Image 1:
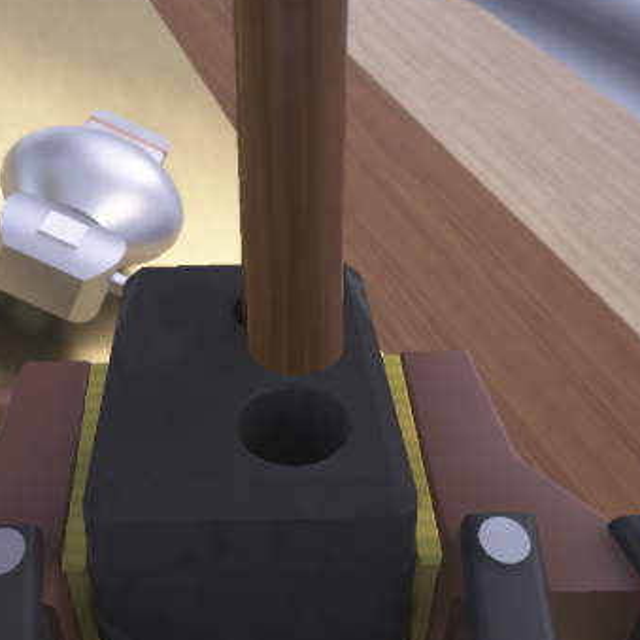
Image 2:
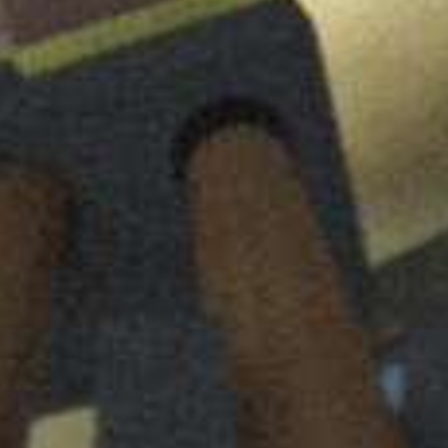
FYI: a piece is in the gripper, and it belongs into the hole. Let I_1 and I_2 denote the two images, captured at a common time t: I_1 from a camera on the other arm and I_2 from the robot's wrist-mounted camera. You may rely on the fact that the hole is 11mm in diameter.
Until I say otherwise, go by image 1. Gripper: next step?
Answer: It's lined up and straight, so slide it straight in.
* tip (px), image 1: (295, 344)
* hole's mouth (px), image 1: (291, 422)
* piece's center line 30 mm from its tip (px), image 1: (292, 41)
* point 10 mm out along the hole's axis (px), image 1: (290, 338)
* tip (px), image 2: (240, 180)
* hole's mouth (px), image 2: (233, 160)
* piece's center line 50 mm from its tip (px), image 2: (298, 401)
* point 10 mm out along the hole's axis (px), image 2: (240, 187)
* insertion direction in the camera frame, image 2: [0.00, -0.45, 0.89]
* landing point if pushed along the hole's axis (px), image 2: (234, 155)
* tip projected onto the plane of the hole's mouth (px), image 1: (295, 423)

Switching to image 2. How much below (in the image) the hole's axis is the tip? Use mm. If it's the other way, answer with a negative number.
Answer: 0
